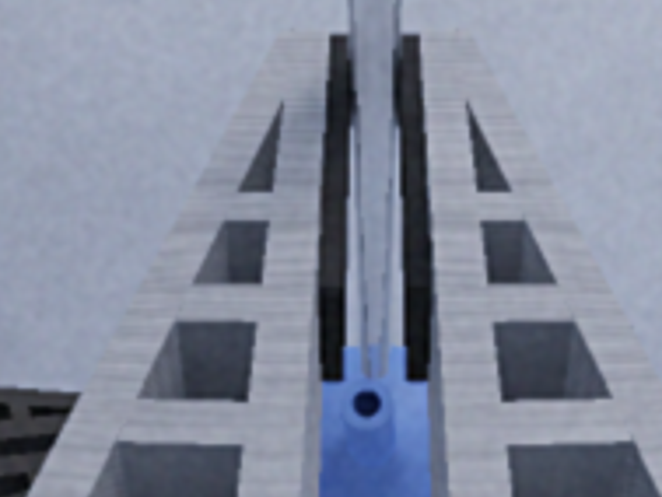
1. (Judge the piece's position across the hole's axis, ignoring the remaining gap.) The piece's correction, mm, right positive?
-2.1 mm
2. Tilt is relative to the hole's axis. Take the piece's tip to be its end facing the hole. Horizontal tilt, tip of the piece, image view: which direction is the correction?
Right
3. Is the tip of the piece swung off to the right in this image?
No.
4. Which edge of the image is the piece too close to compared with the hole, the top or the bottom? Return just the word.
bottom
